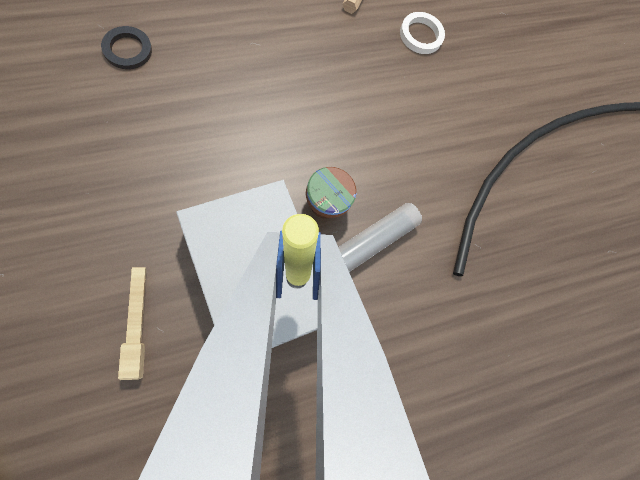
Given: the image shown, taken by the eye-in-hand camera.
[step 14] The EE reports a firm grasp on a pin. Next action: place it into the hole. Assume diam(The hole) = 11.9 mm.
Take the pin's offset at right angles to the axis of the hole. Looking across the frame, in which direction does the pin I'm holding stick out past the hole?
To the left.
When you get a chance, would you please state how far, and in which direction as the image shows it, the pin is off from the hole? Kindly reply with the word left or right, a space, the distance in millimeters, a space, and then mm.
left 3.6 mm
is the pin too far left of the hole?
yes
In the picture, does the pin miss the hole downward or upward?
It misses downward in the picture.
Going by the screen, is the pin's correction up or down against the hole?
The correction is up on the screen.
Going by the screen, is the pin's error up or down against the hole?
The error is down on the screen.
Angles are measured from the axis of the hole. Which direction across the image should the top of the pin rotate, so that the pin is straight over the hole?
Right
